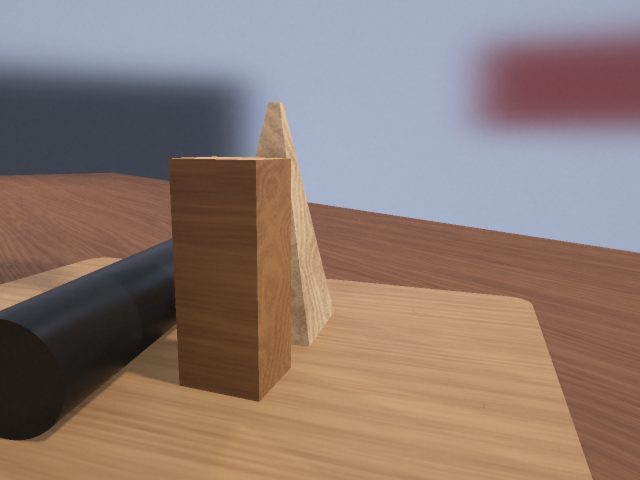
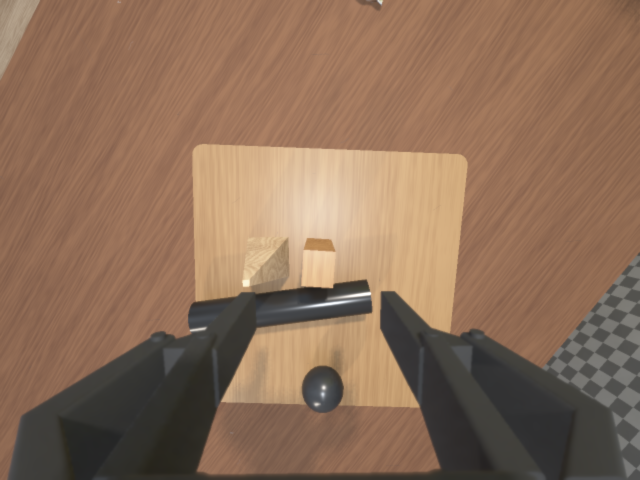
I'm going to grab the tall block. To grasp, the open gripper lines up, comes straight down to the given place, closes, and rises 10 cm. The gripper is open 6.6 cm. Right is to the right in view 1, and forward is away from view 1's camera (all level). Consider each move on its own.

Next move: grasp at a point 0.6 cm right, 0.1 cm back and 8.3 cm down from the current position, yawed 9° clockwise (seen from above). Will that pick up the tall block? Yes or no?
Yes

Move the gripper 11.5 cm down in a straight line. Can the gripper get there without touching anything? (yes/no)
no

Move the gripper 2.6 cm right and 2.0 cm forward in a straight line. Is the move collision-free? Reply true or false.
true

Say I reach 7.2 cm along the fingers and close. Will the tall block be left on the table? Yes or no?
Yes

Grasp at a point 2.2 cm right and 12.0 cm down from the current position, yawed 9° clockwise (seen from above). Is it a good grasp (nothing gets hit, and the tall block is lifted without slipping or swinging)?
Yes

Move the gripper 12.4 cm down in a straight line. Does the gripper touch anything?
Yes
